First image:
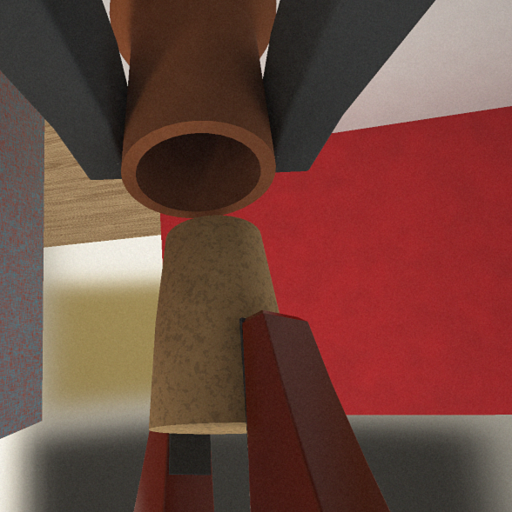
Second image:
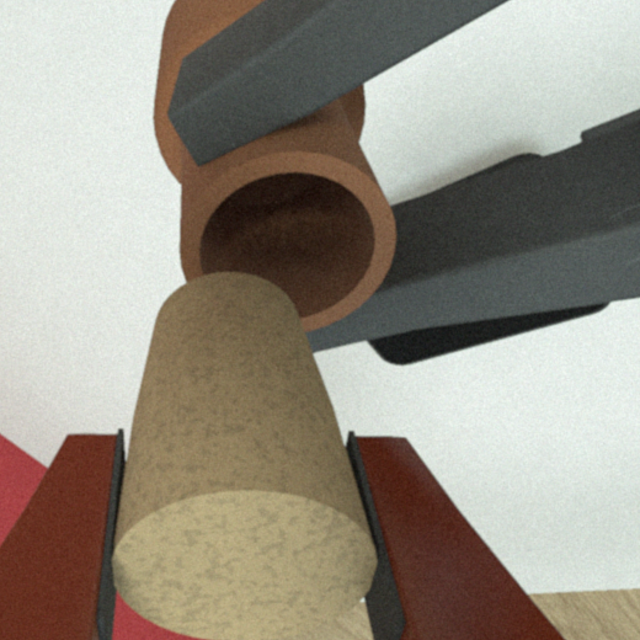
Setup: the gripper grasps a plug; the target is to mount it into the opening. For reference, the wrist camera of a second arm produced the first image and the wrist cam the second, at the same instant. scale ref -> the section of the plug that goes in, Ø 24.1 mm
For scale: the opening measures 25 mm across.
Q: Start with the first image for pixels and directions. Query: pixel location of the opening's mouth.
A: (198, 177)

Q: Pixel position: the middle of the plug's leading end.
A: (213, 240)

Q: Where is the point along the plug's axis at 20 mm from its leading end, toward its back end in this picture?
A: (217, 331)

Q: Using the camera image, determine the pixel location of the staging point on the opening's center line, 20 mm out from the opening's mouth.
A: (201, 267)

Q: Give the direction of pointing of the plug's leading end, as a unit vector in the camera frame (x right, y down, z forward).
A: [-0.01, -0.88, 0.48]

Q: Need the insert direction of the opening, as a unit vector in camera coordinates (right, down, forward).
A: [-0.01, -0.88, 0.48]

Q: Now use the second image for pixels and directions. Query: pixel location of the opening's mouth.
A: (286, 251)

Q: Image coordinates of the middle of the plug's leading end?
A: (226, 332)

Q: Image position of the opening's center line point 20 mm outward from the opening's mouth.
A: (305, 341)

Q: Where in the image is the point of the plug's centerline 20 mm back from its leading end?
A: (233, 439)

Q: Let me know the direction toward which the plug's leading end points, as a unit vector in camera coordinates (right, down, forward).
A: [0.02, -0.59, 0.81]

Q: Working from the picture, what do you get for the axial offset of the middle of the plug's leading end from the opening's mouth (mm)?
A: 8.3

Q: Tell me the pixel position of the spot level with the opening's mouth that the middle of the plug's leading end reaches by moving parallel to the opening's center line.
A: (224, 297)

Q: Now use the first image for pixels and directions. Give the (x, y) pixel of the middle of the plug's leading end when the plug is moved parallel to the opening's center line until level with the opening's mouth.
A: (211, 208)

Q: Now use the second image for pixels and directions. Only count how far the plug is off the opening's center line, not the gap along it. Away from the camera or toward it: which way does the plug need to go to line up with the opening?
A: toward

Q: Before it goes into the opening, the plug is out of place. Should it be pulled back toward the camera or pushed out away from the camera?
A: Pulled back

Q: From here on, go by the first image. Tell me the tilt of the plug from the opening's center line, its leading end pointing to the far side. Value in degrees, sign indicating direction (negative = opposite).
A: 0
